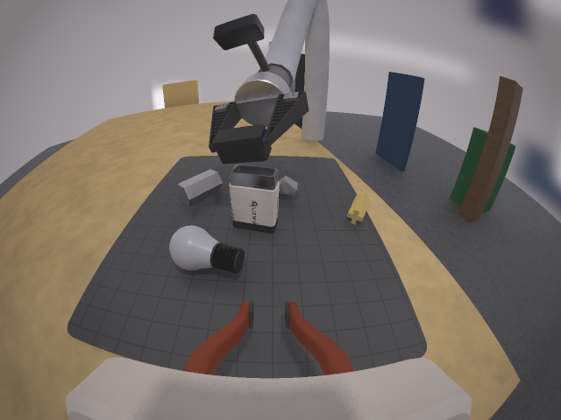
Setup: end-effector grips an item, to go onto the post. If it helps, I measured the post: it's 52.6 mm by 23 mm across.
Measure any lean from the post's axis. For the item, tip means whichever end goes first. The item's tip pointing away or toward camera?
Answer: away

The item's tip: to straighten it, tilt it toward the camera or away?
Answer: Toward, by 14°.

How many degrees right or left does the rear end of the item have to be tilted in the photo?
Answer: 16° right.

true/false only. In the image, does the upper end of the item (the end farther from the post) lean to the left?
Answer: true

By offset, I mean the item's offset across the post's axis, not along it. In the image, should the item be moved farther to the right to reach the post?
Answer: Yes
